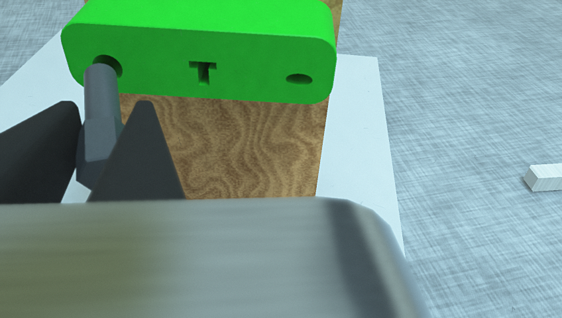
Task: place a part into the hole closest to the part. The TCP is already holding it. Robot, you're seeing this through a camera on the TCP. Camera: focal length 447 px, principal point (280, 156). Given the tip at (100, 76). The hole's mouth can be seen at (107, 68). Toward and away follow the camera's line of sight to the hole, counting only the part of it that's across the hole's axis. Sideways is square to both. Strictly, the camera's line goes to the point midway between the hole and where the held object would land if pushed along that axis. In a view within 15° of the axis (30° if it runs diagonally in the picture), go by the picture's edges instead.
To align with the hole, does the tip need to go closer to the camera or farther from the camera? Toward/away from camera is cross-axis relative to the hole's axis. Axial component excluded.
Farther
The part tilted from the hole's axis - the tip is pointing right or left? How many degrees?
18 degrees left
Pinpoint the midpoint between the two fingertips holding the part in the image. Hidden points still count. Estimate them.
(110, 123)
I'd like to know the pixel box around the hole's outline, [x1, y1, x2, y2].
[92, 54, 122, 80]
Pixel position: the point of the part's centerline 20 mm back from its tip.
(103, 114)
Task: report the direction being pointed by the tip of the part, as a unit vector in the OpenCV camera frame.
[-0.31, -0.67, 0.67]
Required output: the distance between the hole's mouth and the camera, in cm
16.8 cm
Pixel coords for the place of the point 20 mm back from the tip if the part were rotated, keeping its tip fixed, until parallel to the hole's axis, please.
(76, 112)
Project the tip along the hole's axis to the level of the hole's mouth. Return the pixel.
(111, 59)
